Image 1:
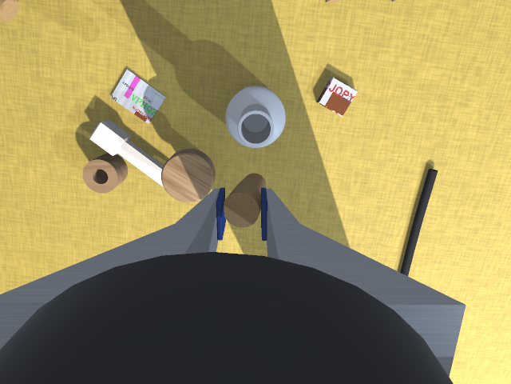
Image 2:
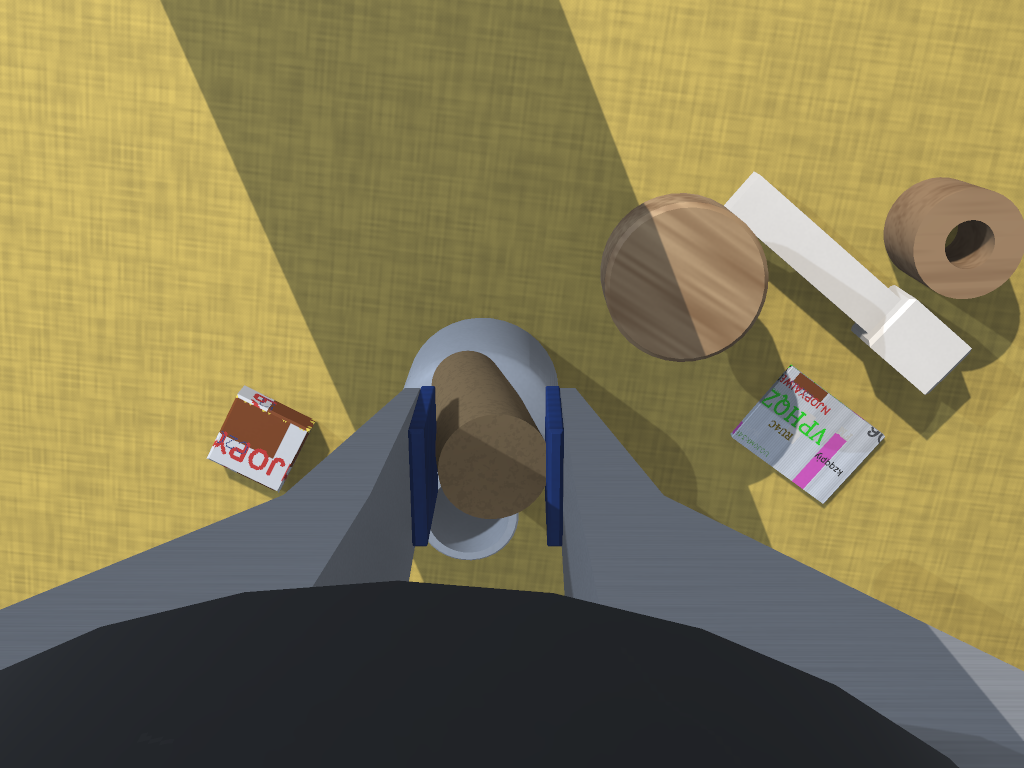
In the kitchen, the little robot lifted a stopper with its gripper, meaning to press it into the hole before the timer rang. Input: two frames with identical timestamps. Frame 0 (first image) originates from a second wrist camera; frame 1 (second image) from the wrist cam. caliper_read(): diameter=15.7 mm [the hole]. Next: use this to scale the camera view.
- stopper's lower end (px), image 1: (254, 184)
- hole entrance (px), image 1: (255, 128)
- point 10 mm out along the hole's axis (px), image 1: (255, 132)
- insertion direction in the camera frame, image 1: [0.01, -0.31, 0.95]
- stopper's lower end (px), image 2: (466, 384)
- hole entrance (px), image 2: (467, 515)
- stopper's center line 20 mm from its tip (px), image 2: (480, 424)
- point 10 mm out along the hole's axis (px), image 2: (465, 539)
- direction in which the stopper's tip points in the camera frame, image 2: [-0.15, -0.32, 0.94]
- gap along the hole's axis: 6.3 mm
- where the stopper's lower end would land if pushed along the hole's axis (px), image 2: (468, 373)
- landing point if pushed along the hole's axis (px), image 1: (254, 180)
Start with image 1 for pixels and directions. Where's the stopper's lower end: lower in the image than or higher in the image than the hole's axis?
lower
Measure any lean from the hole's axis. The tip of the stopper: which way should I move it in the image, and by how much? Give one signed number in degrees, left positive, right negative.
9°
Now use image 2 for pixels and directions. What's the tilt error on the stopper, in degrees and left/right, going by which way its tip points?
9° left
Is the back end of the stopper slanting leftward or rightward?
It slants rightward.
